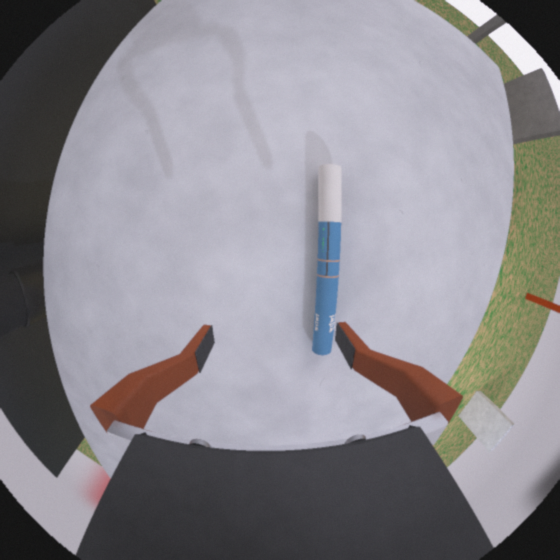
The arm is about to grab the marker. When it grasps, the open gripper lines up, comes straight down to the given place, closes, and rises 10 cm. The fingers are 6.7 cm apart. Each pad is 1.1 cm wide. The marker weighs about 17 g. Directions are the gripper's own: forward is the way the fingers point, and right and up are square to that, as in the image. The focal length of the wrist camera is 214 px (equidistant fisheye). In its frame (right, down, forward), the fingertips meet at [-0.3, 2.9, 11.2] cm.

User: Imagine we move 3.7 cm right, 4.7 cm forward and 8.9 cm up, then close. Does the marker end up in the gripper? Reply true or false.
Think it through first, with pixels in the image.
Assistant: Open fingertips: [276, 181] and [366, 186]
Their height above the table: 0.5 cm
Way in: clear.
The fingers overlap it by 1.1 cm from their tips.
Width at the pads: 1.5 cm
Once gripped, the pads press on it head-on.
Weight: about 17 g
Center of mass: [328, 263], 5.8 cm horizontally from the middle of where it's gripped
The pads can hold that.
Answer: true

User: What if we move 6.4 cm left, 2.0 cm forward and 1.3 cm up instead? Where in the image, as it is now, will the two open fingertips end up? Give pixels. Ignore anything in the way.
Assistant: [135, 299] and [224, 300]

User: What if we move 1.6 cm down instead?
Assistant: [217, 358] and [333, 355]

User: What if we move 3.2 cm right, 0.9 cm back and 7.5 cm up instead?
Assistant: [269, 182] and [404, 192]

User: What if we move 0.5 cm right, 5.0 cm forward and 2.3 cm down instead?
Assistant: [238, 330] and [322, 328]
